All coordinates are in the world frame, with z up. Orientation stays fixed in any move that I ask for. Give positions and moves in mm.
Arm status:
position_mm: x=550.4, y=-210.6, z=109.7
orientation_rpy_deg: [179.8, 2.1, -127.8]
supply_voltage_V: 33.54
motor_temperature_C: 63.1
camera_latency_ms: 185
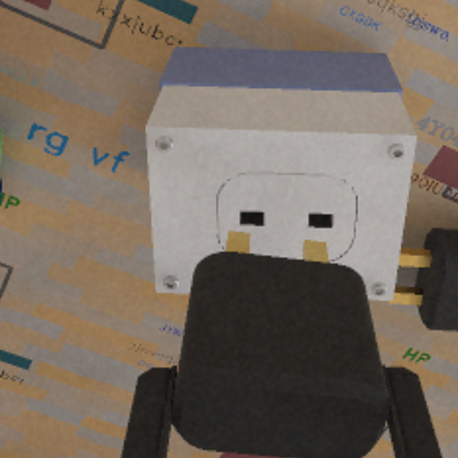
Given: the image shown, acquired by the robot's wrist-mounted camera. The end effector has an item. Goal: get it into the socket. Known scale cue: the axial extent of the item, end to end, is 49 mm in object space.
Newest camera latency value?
185 ms
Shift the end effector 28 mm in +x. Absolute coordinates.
x=578.4, y=-210.6, z=109.7
